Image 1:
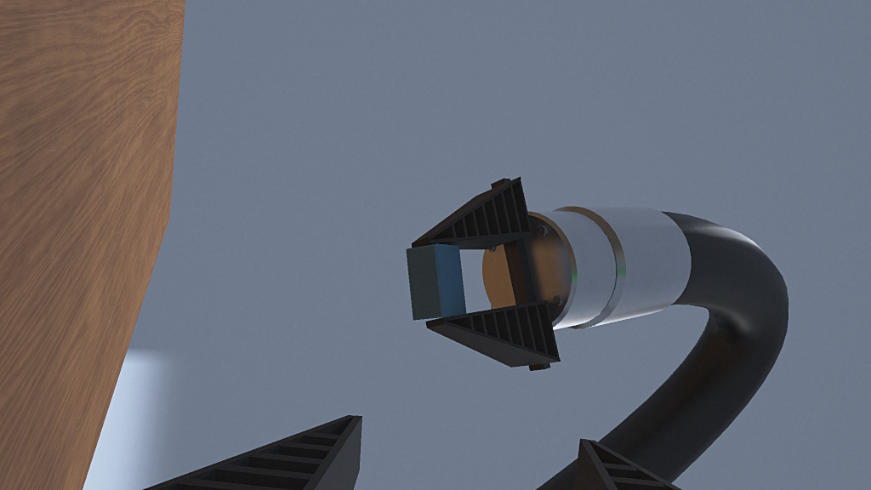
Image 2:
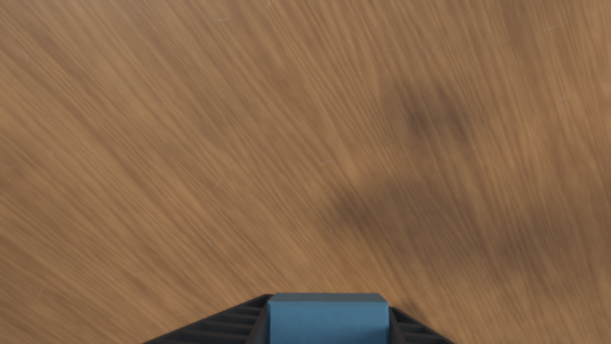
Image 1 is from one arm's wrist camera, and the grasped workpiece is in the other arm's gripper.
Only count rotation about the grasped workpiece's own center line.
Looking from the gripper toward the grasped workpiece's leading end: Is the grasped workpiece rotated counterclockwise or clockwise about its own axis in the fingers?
counterclockwise
